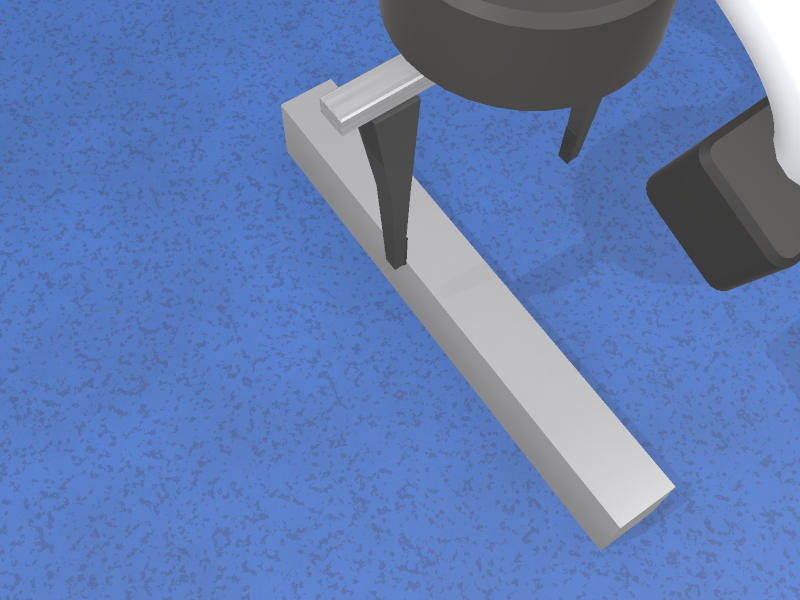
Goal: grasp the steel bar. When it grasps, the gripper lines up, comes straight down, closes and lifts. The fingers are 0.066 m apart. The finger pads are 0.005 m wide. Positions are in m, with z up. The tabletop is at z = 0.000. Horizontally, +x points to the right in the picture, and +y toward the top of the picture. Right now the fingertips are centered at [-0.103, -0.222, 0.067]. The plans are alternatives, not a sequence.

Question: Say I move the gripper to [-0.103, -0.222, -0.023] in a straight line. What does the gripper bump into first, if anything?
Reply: The table

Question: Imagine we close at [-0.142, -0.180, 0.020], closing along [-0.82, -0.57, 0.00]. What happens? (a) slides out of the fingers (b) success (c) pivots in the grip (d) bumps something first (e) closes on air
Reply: c
